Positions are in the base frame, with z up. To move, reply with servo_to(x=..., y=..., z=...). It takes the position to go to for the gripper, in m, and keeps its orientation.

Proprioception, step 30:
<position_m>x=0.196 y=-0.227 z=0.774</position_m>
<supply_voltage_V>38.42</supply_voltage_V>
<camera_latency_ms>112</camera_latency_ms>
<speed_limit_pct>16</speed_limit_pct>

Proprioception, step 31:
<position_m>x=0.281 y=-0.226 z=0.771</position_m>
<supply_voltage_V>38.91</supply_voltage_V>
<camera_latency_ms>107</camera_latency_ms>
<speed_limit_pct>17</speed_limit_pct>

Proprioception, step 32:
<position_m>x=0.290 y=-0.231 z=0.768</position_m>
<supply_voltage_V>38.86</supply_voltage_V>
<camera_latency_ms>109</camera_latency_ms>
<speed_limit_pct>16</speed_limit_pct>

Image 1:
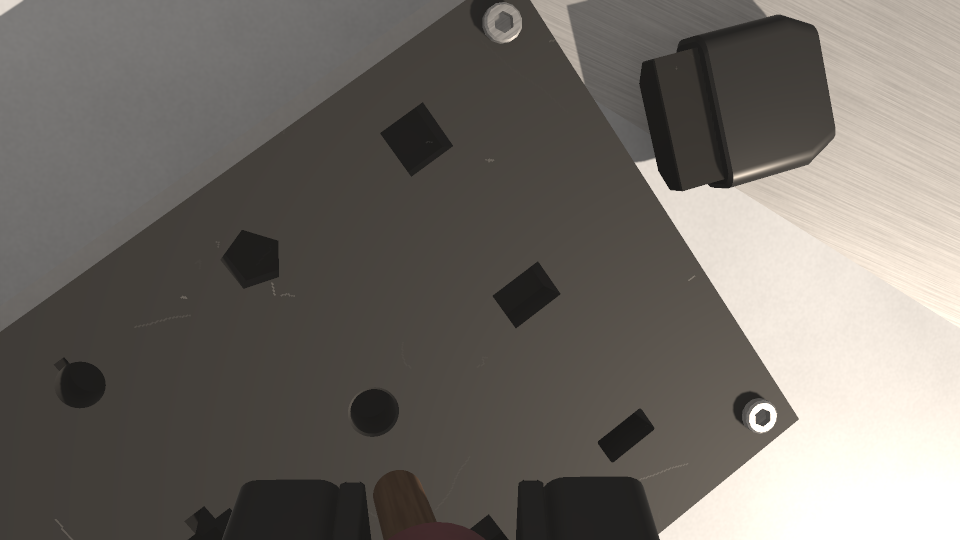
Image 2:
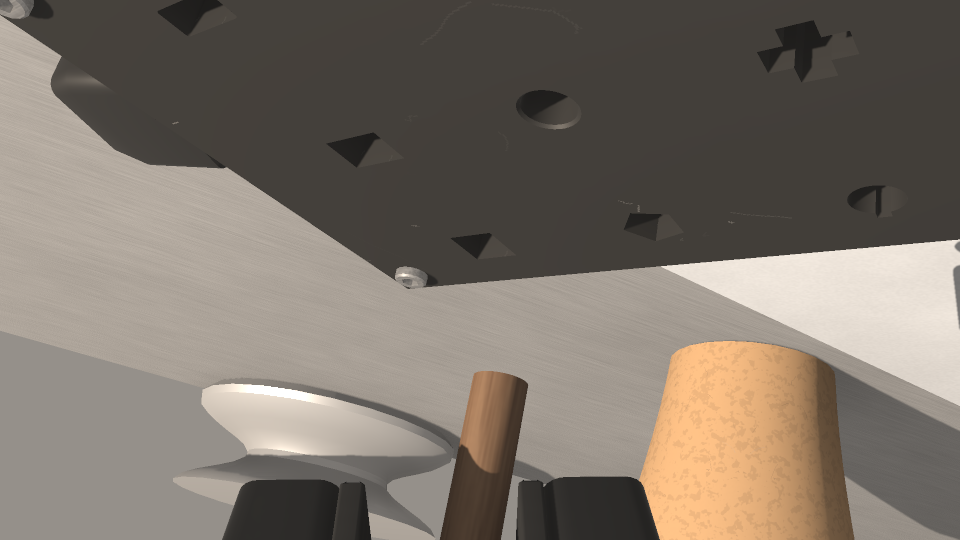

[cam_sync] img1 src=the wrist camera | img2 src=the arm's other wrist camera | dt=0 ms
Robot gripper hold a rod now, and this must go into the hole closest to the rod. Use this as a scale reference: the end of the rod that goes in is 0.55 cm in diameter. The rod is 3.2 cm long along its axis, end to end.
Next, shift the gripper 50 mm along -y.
servo_to(x=0.290, y=-0.281, z=0.768)

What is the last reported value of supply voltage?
38.86 V
